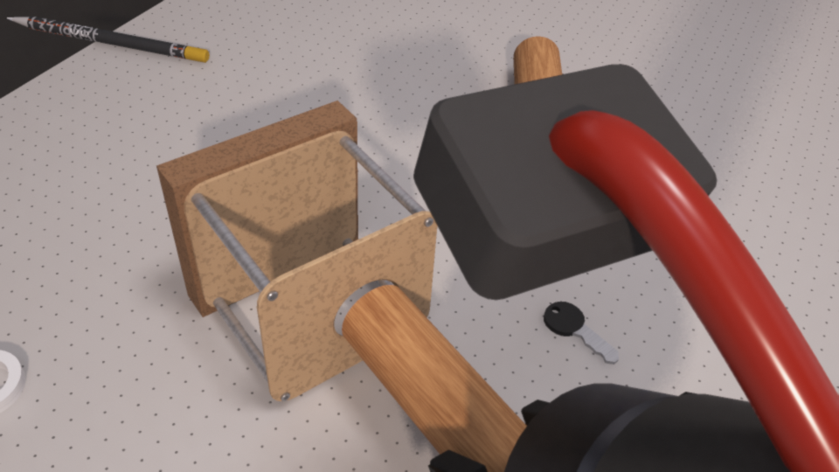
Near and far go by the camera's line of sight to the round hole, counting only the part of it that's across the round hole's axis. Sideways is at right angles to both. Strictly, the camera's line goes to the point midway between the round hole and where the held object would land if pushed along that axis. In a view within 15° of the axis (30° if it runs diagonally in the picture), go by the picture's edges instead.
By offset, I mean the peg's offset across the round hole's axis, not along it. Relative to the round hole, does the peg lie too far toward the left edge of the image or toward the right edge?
It lies too far toward the right edge.
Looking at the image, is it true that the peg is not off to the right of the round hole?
No
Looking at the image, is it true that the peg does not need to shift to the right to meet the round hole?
Yes
